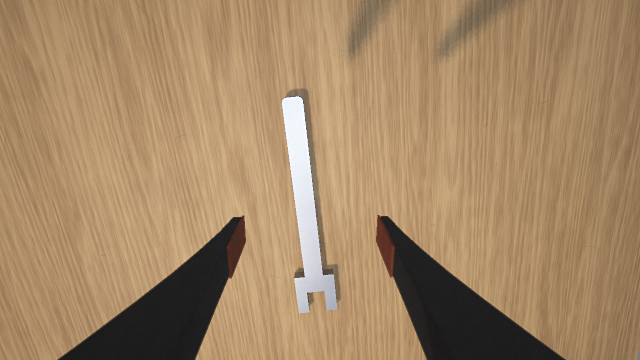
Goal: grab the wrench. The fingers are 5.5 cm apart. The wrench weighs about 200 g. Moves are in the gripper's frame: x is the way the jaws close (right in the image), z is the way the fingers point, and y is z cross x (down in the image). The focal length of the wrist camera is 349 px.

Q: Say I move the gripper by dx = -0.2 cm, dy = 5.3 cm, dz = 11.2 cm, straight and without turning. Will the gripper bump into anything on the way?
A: No
